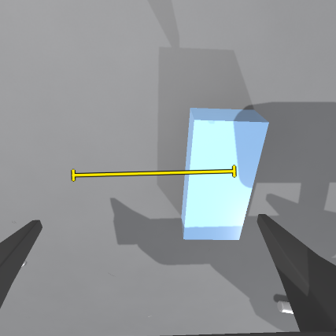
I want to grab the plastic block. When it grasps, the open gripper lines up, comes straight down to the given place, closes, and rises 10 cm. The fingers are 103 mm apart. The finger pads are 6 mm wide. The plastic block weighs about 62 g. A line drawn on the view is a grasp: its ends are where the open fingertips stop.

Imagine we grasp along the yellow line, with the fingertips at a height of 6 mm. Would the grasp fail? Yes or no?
Yes
